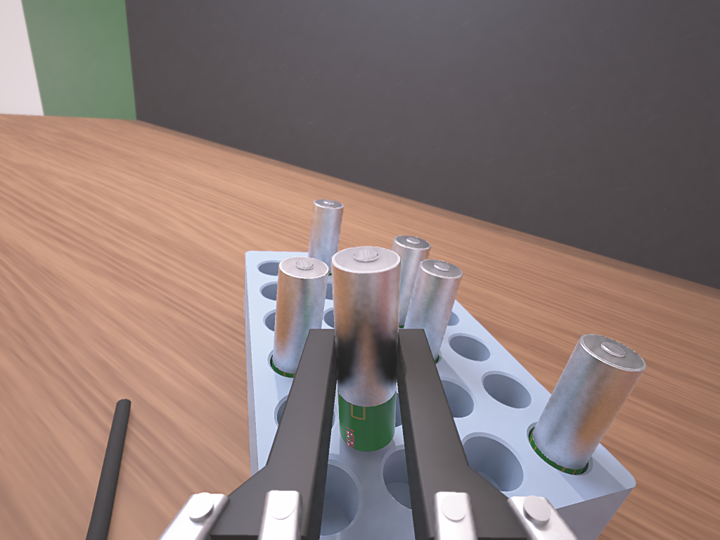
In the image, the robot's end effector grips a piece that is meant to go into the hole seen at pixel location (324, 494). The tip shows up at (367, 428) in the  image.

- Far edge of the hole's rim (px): (332, 462)
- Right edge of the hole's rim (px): (359, 503)
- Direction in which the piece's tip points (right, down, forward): [0.01, 0.91, 0.41]
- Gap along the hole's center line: 4.1 mm
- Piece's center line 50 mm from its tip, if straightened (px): (392, 317)
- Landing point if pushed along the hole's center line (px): (365, 435)

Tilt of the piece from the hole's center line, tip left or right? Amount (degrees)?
Right, 9.7°

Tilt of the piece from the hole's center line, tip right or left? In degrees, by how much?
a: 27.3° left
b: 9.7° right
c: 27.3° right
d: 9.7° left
b

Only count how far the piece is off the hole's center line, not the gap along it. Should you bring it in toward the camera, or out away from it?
In toward the camera

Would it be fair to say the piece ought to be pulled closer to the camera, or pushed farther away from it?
pulled
